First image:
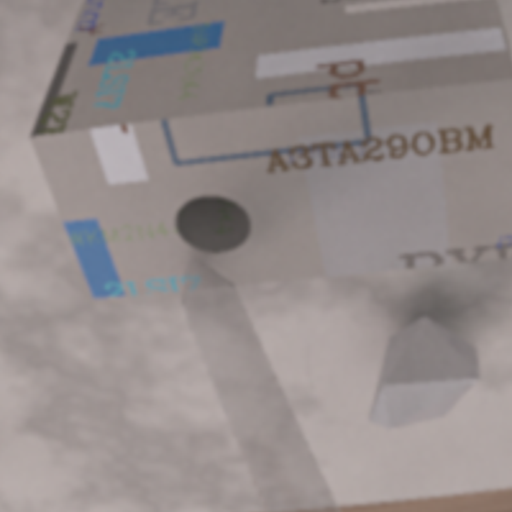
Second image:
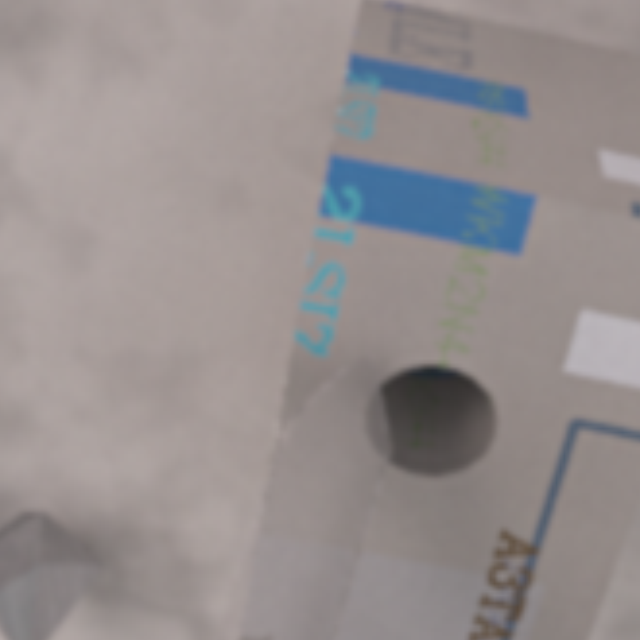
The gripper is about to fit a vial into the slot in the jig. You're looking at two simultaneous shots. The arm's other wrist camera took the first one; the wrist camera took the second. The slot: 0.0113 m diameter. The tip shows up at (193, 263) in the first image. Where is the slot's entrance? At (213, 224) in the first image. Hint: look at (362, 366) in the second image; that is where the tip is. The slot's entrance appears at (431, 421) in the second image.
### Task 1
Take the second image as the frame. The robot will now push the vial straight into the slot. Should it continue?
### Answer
Not yet. Swing the vial's tail end 10° to the right and 21° toward the viewer, pivoting on its tip. Move the vial 6 mm to the right and 5 mm away from the viewer. Then push it straight in.
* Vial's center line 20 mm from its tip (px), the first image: (236, 362)
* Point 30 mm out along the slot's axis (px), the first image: (193, 381)
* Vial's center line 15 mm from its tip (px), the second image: (316, 509)
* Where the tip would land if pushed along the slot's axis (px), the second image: (363, 362)
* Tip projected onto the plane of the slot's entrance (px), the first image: (194, 261)
